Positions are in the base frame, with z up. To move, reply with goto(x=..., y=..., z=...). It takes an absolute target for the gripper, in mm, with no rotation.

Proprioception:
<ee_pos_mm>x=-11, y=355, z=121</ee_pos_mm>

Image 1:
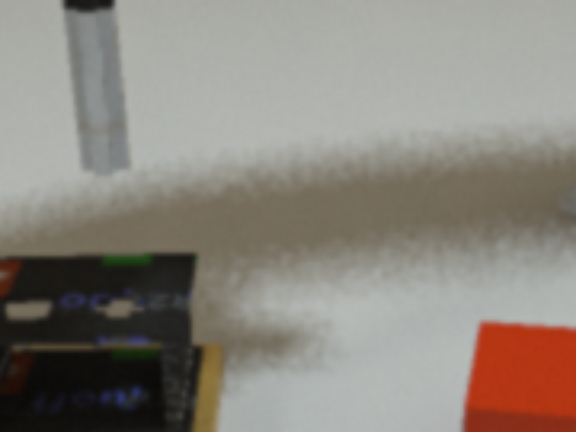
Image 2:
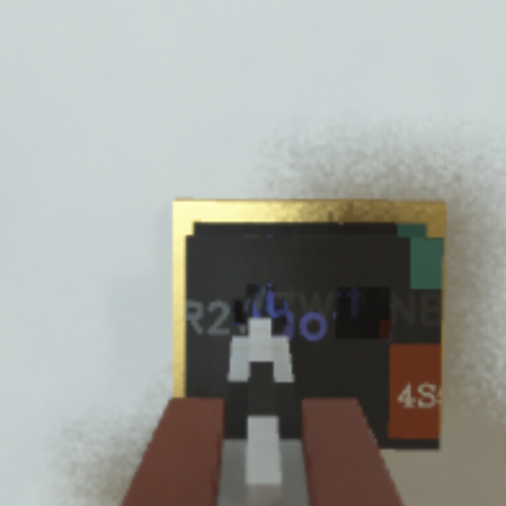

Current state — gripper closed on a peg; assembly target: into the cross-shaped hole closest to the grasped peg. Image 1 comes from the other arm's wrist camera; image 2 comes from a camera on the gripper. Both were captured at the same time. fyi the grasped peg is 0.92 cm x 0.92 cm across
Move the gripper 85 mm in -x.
goto(x=-96, y=355, z=121)
